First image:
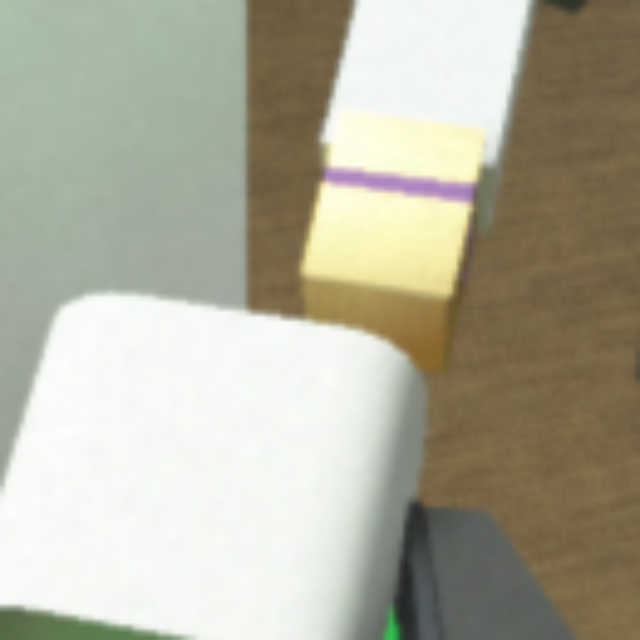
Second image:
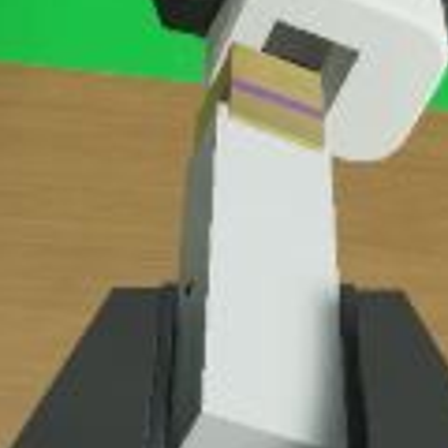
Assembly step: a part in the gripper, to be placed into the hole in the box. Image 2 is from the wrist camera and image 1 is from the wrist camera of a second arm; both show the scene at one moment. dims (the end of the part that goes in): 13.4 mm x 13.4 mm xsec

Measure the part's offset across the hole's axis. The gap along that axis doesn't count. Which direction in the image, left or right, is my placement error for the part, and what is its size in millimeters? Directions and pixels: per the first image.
Right, 6.5 mm

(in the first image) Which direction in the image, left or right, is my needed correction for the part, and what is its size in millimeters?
Left, 6.5 mm

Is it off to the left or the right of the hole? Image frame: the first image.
right
